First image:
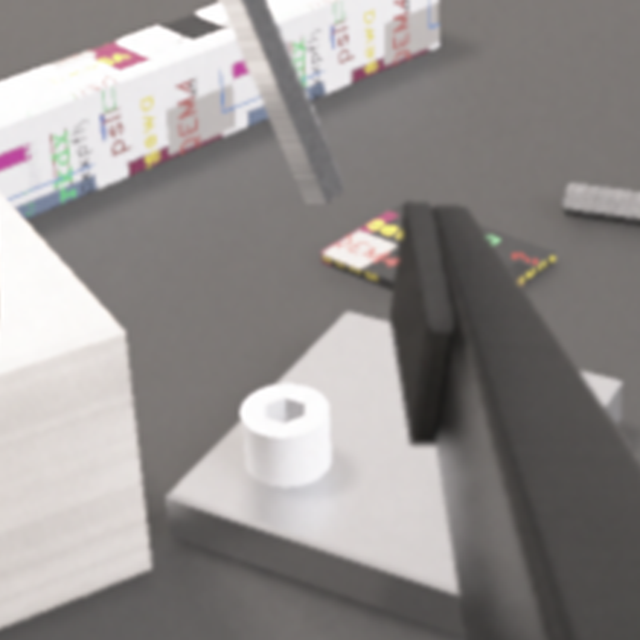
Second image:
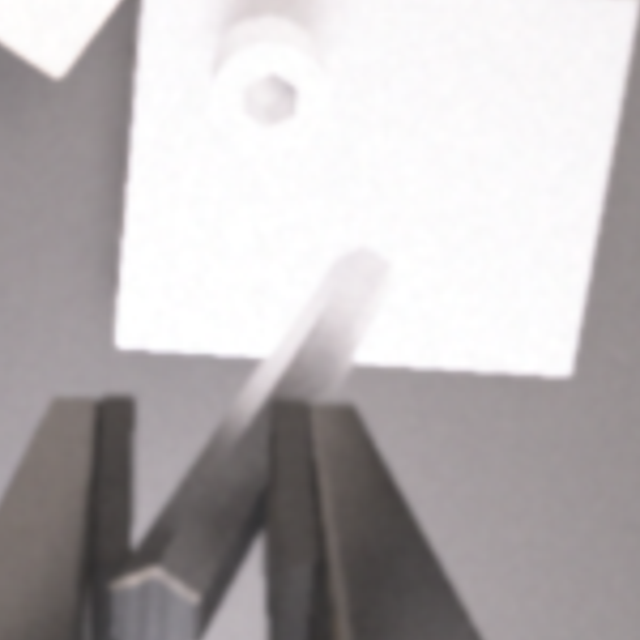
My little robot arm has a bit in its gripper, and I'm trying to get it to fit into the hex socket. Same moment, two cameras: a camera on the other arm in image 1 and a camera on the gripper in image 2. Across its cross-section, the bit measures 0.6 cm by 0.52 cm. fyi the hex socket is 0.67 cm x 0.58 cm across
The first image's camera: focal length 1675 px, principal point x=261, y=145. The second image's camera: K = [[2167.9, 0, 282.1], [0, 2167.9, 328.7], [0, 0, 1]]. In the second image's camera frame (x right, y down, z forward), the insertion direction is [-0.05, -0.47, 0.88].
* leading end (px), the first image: x=324, y=192
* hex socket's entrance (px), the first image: x=284, y=410
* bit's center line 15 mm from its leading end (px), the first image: x=285, y=98
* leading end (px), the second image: x=363, y=274
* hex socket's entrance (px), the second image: x=270, y=100
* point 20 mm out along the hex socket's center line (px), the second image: x=280, y=183
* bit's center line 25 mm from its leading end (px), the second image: x=314, y=354
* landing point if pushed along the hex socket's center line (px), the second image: x=338, y=139
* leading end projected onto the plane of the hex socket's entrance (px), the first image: x=334, y=389
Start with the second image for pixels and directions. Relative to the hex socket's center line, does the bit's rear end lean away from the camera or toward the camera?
toward
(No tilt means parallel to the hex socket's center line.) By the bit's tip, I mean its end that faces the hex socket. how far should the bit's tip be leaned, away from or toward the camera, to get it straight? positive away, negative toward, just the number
-14°
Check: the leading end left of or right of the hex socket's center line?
right
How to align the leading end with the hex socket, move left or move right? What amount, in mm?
left, 6.1 mm
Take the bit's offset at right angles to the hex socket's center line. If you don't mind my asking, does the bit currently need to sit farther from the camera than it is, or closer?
closer
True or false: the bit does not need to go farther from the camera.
True
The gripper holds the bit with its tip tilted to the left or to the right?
The tip is tilted to the right.
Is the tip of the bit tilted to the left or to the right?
The tip is tilted to the right.
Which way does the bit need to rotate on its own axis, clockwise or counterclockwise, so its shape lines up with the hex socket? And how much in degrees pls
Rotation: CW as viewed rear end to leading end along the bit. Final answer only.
clockwise, 3°
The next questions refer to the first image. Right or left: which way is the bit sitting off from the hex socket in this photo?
right
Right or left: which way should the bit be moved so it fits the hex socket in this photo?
left
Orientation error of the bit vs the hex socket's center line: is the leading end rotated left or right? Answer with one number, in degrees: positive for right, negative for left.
+17
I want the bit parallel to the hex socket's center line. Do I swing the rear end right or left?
right
